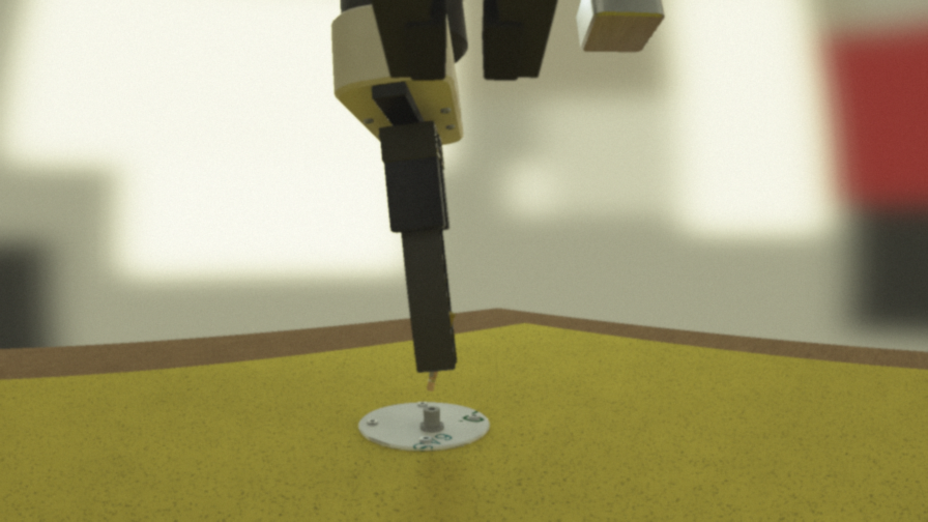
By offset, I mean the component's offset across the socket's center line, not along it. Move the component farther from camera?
Yes
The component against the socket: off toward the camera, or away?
toward the camera
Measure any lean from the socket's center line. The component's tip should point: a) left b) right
b
